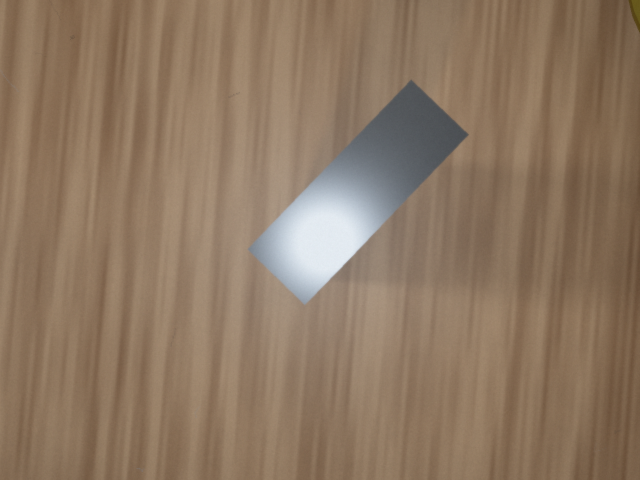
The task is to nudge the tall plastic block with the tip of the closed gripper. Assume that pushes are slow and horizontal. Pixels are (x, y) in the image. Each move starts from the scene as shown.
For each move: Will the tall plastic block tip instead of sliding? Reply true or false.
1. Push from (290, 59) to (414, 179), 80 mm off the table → true
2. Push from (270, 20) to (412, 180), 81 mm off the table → true
